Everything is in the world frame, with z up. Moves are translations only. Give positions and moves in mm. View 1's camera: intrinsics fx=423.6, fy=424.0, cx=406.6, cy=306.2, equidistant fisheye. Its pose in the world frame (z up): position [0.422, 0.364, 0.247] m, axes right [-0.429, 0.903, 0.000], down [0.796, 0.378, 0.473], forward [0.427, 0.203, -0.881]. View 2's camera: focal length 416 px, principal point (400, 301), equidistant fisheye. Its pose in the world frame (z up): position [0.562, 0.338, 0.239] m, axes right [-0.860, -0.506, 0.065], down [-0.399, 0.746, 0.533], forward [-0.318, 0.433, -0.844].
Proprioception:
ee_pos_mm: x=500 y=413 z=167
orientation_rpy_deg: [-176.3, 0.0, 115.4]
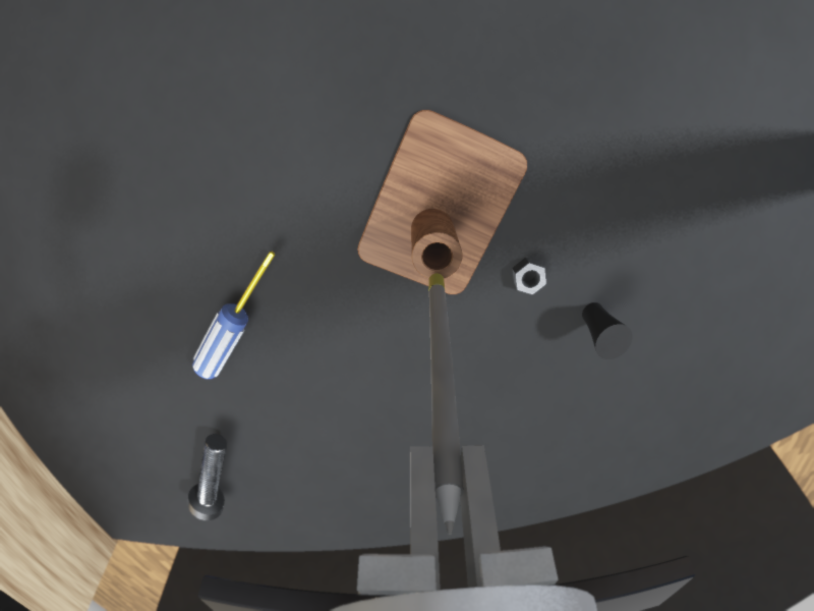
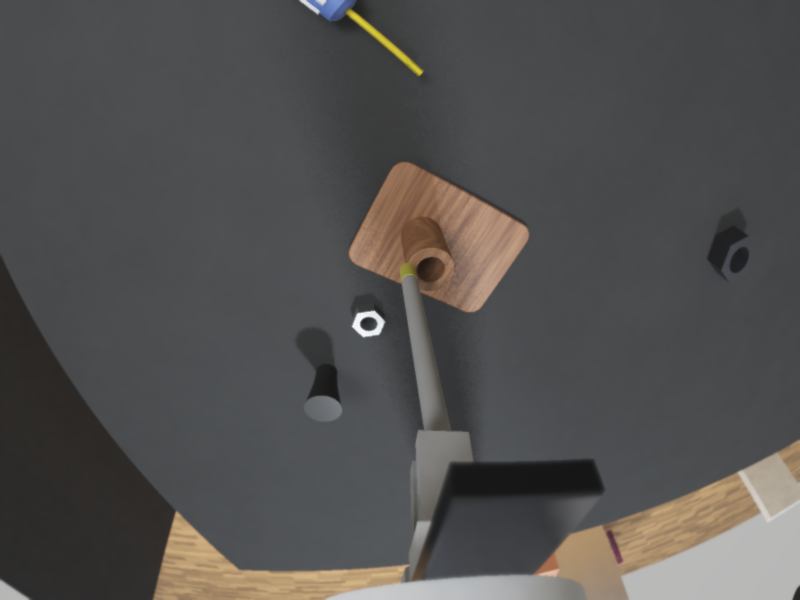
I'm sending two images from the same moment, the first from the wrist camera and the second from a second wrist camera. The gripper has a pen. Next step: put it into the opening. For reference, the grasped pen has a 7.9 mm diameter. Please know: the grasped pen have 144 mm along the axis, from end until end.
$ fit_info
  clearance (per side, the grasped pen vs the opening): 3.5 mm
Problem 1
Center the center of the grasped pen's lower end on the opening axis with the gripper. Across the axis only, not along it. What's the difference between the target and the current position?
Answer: x=-11 y=-5 z=0
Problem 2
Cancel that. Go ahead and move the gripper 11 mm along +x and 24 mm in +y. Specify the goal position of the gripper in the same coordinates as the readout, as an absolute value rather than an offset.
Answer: x=511 y=437 z=167
